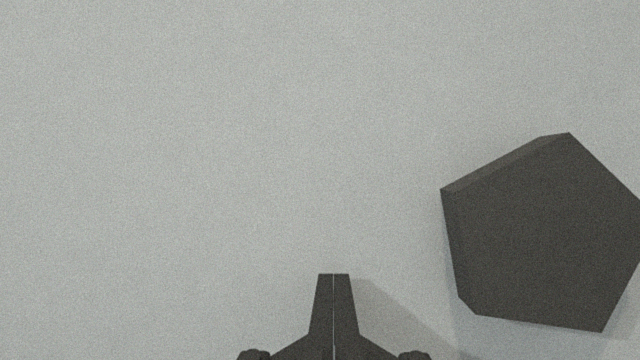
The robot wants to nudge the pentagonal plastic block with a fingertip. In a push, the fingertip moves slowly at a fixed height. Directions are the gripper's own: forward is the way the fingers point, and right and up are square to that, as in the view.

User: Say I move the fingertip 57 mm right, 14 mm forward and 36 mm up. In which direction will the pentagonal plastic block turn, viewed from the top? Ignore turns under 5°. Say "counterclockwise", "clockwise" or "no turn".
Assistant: clockwise
